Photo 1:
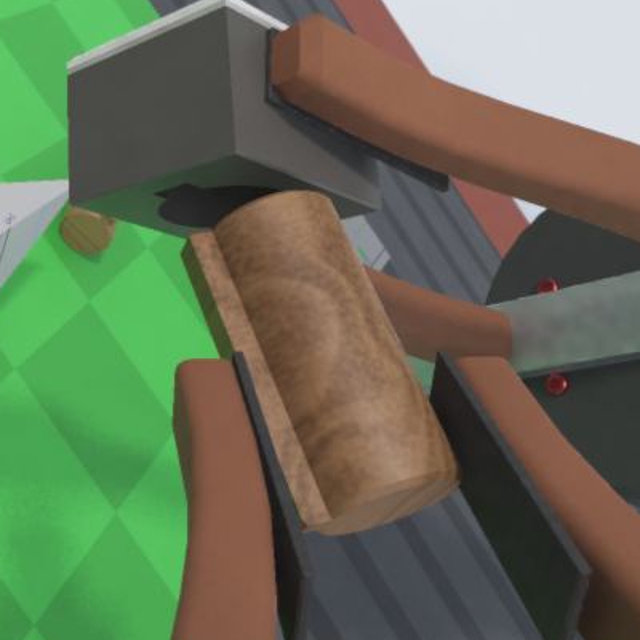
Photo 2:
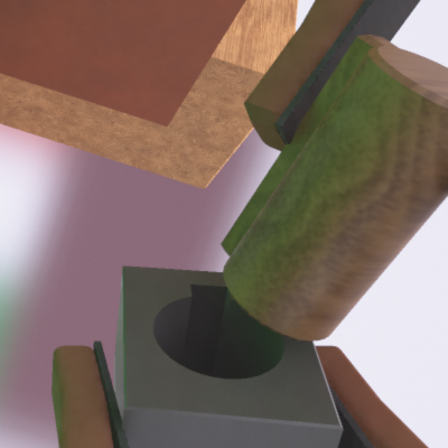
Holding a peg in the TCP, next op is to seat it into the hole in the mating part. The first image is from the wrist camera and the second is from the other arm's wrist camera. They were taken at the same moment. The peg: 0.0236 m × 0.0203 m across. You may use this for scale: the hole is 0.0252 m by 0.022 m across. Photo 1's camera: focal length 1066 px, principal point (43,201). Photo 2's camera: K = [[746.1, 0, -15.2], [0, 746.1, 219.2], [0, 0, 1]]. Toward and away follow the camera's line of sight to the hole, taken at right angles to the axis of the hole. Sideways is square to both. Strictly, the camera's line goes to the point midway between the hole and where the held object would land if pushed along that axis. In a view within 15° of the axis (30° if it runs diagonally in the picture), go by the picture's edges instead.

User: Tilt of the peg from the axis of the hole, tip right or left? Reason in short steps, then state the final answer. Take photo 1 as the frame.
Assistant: Tip at (265,226)
30 mm back along its center line: (347,412)
If it were straight, that would be at (280,431)
The difference has a component of 66.7 px right
At about 7.51 px/mm, that's 66.7 / 7.51 = 8.9 mm
Its rear end leans asin(8.9 / 30) = 17° that way, so its tip points left
Final answer: left

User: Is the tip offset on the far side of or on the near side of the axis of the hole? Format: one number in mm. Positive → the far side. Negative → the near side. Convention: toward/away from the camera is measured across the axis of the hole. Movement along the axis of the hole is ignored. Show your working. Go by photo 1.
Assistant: Photo 1: tip at (265,226), hole at (227,208)
Photo 2: tip at (275,299), hole at (217,334)
Let g be the gap along the axis, d the offset away from photo 1's camera, and s the offset to the right in photo 1
s ≈ 5.5 mm
In photo 1 it looks 3.0 mm out along the axis: 0.95 g + 0.3 d - 0.01 s = 3.0
In photo 2 it looks 7.9 mm out along the axis: 0.78 g - 0.58 d - 0.24 s = 7.9
Solving: g = 5.8 mm, d = -8.1 mm
Final answer: -8.1

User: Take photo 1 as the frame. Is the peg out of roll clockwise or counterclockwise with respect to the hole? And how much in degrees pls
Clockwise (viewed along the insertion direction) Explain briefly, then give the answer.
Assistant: Across its tip, its midline runs from (197,237) to (330,215)
Matched to the hole, that would run from (220,213) to (305,238)
So it's rolled about 33° counterclockwise
Final answer: counterclockwise, 33 deg

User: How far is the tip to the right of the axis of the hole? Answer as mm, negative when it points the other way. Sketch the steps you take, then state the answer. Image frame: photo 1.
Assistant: Tip at (265,226), hole at (227,208)
Gap along the axis ≈ 5.7 mm
Pushed straight in, it lands at (262,189)
Its miss has a component of 36.6 px right
Scale that way ≈ 6.6 px/mm
Offset = 36.6 / 6.6 = 5.5 mm
Final answer: 5.5

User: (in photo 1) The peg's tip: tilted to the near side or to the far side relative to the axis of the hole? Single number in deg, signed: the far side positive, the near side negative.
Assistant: 10

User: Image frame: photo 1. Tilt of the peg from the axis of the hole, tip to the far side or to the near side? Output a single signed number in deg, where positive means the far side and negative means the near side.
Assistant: 10

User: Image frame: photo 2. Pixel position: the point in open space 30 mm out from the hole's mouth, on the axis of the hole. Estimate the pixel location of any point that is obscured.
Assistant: (245,182)

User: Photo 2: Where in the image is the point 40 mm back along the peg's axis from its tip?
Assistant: (425,100)

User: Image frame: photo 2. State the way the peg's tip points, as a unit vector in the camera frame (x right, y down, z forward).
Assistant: [-0.31, 0.76, 0.56]

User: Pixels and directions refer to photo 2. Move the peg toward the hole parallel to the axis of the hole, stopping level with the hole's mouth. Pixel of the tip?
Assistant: (269,325)

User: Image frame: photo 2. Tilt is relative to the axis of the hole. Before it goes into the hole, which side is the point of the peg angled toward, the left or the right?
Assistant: It's angled toward the left.
